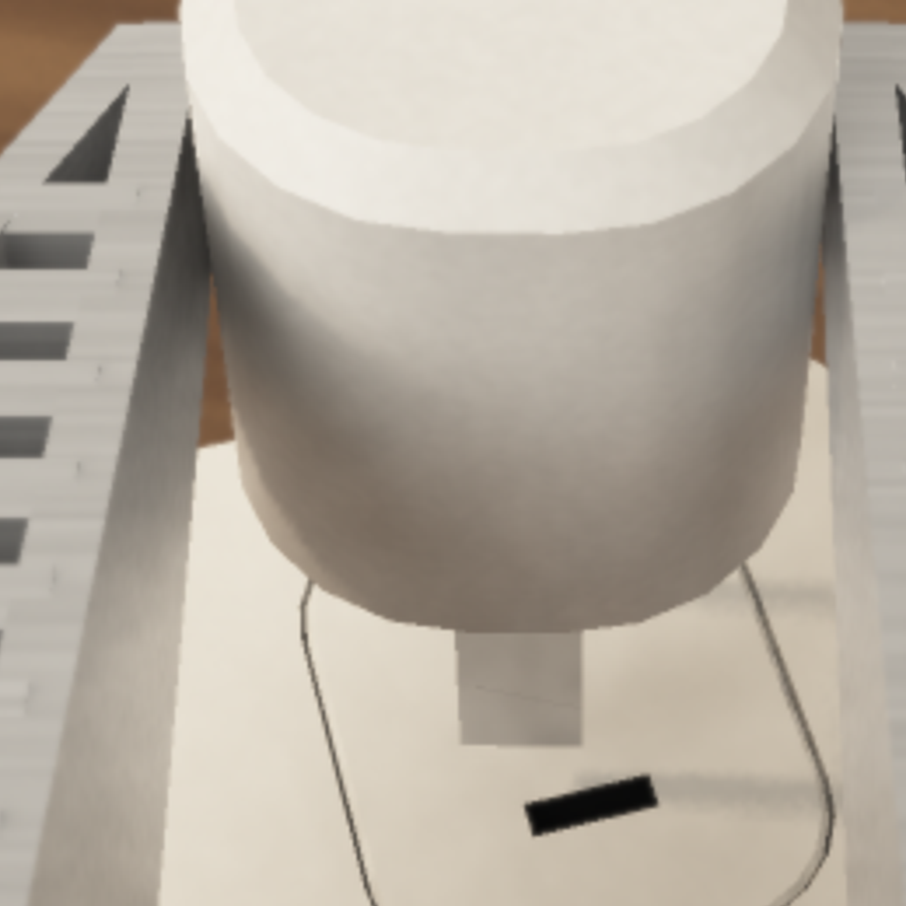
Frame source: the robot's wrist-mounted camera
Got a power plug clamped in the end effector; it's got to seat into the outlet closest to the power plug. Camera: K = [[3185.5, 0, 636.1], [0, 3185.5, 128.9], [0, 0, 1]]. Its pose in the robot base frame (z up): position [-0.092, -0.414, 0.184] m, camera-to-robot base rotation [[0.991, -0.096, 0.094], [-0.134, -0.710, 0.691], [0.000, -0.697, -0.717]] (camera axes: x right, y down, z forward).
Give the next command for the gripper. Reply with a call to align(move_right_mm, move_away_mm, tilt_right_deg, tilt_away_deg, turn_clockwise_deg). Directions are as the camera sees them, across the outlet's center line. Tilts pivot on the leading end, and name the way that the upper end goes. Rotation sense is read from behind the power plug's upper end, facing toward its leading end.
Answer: align(1.8, -1.7, -1, 4, -16)

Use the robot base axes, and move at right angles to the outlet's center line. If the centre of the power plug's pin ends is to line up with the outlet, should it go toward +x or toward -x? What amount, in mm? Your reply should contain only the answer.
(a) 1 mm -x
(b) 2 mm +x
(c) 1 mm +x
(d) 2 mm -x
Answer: b

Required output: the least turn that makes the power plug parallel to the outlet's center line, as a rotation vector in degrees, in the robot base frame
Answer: [-4, 0, 0]

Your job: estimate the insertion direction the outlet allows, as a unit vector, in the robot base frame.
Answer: [0.00, 0.00, -1.00]

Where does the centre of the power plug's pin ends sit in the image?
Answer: x=524, y=632

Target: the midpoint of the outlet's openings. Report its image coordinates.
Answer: x=560, y=707

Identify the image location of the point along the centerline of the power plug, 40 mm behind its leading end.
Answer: x=515, y=146

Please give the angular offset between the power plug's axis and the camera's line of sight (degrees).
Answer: 31.7°

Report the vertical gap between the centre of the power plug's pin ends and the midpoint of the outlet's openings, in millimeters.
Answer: 5 mm

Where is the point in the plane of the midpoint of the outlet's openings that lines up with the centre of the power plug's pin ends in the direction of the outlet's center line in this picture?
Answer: x=526, y=682

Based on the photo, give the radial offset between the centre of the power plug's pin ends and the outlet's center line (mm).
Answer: 2 mm
